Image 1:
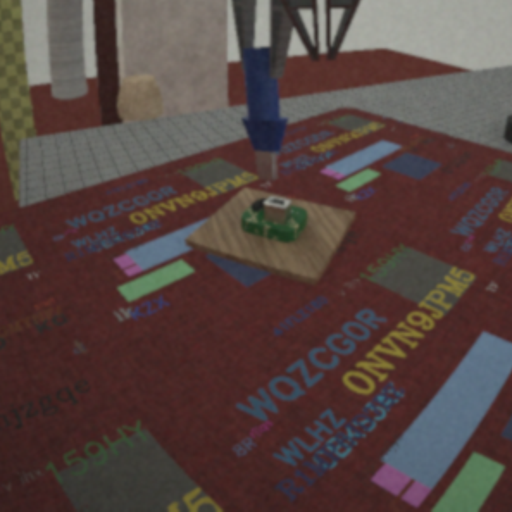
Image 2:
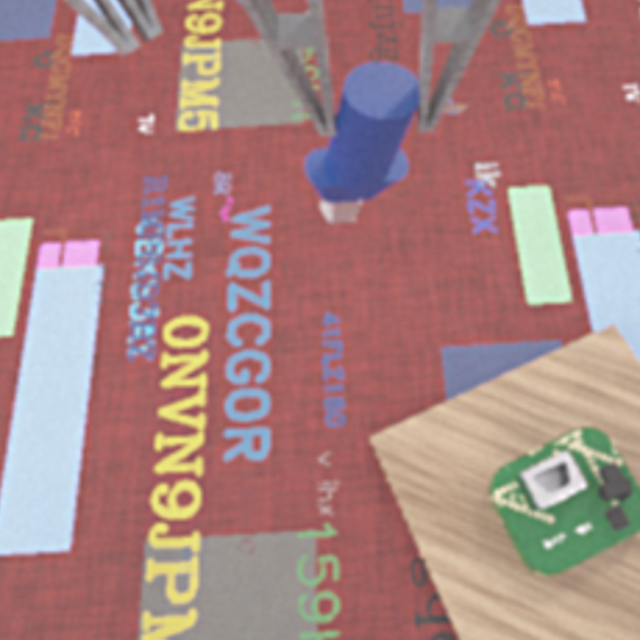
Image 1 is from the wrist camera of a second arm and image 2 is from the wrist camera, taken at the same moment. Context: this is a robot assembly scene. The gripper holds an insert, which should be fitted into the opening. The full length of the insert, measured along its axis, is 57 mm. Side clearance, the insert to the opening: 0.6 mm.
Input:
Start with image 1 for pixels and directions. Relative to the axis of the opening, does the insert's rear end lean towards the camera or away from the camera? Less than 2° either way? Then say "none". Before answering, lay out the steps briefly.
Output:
If it were straight, the insert would be seen about 63° from end-on
It's seen about 74° from end-on
Its rear end leans 74 - 63 = 11° away from the camera, so its leading end points towards the camera
Answer: Away
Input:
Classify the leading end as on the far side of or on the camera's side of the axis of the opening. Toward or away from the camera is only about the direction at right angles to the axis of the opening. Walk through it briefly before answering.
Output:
Image 1: leading end at (269, 178), opening at (277, 201)
Image 2: leading end at (340, 213), opening at (554, 478)
Let g be the gap along the axis, d the offset away from image 1's camera, and s the offset to the right in image 1
s ≈ -4.6 mm
In image 1 it looks 10.3 mm out along the axis: 0.87 g + 0.49 d = 10.3
In image 2 it looks -79.6 mm across the axis (down is positive): 0.96 d + 0.29 s = -79.6
Solving: g = 57.8 mm, d = -81.5 mm
Answer: Camera's side
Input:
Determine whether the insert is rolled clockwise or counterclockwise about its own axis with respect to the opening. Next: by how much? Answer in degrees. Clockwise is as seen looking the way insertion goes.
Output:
Clockwise, 15°
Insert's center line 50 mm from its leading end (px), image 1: (260, 64)
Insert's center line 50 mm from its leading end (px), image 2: (376, 110)
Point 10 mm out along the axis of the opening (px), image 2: (561, 473)
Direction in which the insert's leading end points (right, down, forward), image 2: [-0.15, 0.42, 0.90]
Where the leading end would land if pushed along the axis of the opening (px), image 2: (350, 295)
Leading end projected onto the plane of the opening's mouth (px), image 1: (269, 280)
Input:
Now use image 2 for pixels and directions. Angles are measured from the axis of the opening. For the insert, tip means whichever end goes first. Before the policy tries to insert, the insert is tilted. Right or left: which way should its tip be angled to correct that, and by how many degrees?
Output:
Right, 12 degrees
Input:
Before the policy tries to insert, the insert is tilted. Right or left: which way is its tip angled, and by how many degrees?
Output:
Left, 12 degrees
